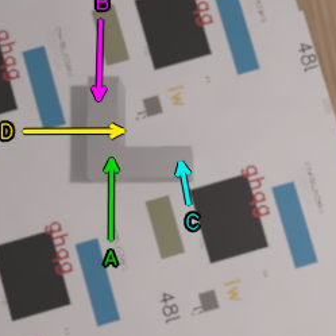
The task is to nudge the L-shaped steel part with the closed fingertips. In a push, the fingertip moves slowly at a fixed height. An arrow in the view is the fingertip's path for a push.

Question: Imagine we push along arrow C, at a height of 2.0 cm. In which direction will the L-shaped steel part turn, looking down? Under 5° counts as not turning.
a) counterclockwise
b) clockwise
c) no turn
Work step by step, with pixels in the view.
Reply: The push goes from [188, 203] to [181, 163].
In the view, it goes mostly up.
The center of mass is at [127, 145].
The push's line passes right of the center of mass.
Pushing up, right of the center of mass, turns it counterclockwise.
Answer: a
